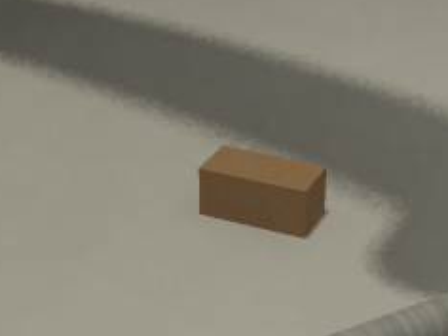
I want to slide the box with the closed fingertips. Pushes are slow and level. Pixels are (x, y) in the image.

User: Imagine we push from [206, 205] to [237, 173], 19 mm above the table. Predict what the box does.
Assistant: It slides, and turns clockwise by about 40° (seen from above).
